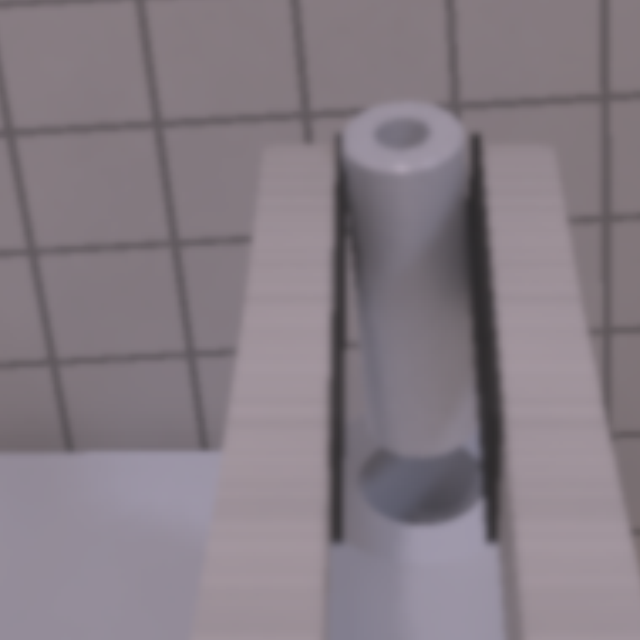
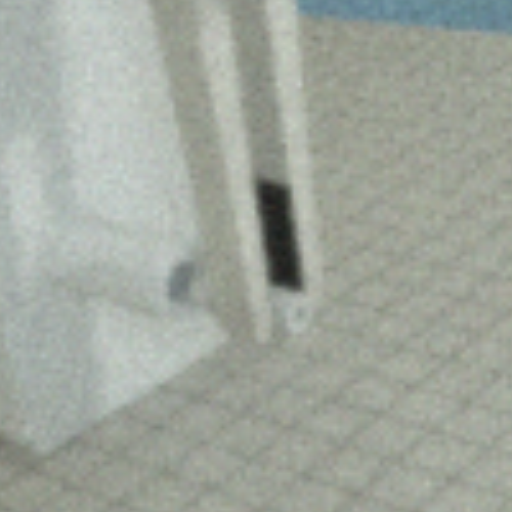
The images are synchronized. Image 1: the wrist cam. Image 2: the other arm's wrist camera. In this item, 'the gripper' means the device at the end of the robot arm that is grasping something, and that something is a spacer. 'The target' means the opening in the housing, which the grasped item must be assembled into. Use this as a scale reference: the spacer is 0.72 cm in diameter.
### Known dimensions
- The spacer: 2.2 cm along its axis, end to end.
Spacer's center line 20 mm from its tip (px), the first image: x=404, y=162
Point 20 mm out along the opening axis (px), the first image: x=423, y=233
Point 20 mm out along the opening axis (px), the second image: x=263, y=307
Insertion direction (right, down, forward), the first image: [0.01, 0.86, 0.52]
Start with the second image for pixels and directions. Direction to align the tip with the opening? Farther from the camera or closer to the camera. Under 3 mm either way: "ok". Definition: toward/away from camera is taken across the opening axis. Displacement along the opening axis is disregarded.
ok
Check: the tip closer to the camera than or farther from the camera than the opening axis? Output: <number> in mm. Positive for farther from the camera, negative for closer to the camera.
0
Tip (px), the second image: x=202, y=290
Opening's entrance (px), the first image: x=422, y=479
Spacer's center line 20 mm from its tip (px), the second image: x=290, y=312
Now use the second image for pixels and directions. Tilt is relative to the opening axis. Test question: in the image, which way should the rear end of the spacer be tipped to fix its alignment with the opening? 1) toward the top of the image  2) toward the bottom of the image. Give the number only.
2
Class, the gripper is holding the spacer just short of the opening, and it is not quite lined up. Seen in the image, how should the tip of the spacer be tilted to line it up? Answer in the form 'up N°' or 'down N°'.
up 2°
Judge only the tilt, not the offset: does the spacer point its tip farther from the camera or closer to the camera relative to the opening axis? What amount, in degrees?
Closer, 3°
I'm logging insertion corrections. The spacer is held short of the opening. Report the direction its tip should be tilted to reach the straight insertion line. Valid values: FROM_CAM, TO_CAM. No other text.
FROM_CAM
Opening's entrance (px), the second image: x=181, y=283
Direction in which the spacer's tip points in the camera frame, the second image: [-0.71, -0.09, 0.70]
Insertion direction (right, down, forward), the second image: [-0.67, -0.10, 0.74]
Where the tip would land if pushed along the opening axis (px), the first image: x=422, y=477
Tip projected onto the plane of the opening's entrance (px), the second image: x=182, y=284
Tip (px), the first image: x=422, y=418
